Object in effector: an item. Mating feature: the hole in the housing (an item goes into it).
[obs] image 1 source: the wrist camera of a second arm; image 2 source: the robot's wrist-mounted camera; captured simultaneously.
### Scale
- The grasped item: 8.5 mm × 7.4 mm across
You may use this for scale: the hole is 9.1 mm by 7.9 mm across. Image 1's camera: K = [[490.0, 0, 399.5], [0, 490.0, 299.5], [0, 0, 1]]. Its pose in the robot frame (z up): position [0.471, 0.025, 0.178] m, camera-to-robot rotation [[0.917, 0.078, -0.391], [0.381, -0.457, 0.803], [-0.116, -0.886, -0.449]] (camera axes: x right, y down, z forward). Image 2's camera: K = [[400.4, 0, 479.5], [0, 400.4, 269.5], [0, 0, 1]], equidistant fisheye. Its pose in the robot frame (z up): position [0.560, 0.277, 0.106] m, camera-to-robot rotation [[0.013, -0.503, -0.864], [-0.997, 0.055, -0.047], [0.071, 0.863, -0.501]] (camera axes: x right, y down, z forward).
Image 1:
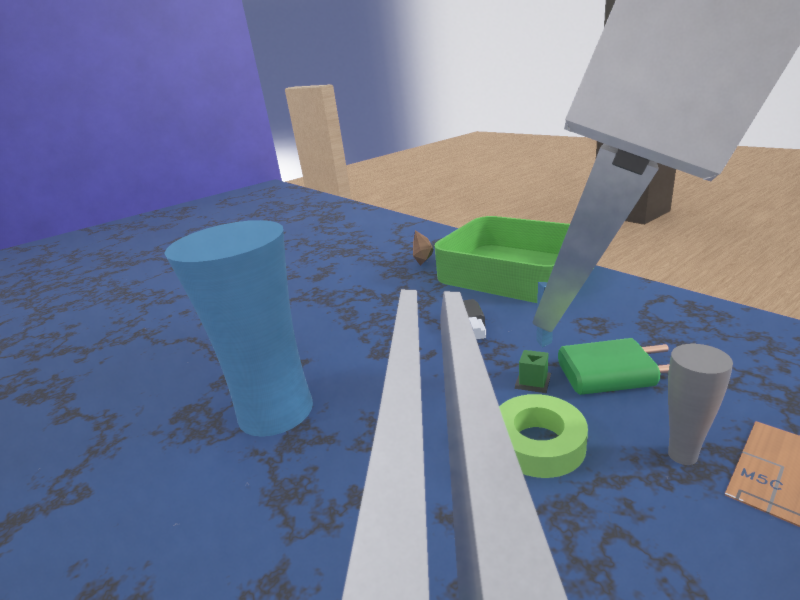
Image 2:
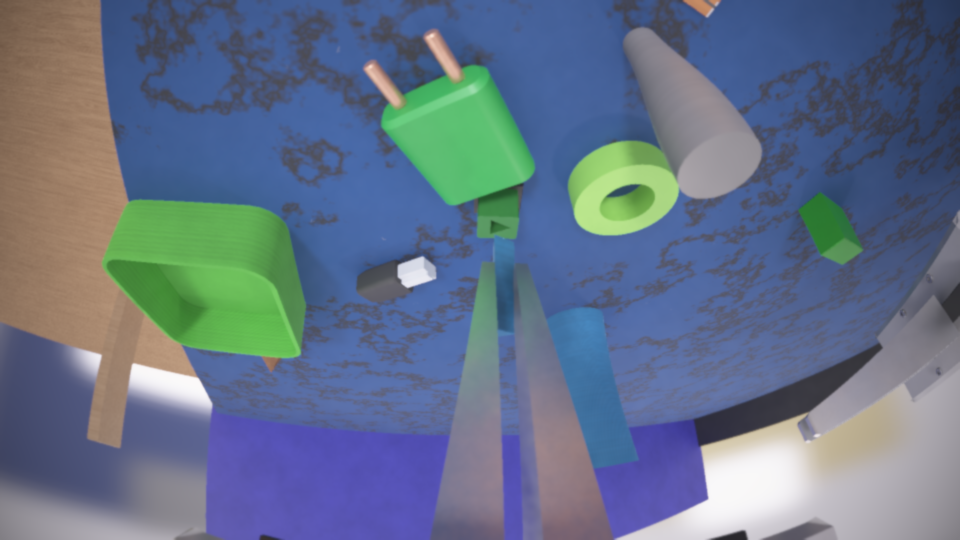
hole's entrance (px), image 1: [533, 357]
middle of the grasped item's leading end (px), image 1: [543, 343]
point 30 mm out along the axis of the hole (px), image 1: [535, 308]
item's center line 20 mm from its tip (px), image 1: [544, 310]
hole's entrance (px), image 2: [497, 227]
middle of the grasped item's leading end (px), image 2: [500, 241]
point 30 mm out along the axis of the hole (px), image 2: [497, 297]
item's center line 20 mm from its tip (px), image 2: [500, 290]
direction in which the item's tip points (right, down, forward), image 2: [0.03, -0.86, 0.50]
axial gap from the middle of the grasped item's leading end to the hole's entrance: 9.7 mm
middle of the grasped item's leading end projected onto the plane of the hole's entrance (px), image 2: [500, 220]
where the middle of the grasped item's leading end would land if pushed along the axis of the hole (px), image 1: [542, 359]
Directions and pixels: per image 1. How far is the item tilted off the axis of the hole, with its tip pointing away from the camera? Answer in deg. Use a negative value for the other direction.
0
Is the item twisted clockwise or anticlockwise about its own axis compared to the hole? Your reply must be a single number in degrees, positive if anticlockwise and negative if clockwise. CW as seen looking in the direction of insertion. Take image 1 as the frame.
-2
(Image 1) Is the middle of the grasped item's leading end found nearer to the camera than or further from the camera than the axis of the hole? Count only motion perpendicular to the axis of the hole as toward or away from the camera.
nearer
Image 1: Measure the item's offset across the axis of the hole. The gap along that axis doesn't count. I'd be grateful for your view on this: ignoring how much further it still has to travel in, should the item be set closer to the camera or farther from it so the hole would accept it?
farther
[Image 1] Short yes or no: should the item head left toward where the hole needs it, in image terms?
Yes
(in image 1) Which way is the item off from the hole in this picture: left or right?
right
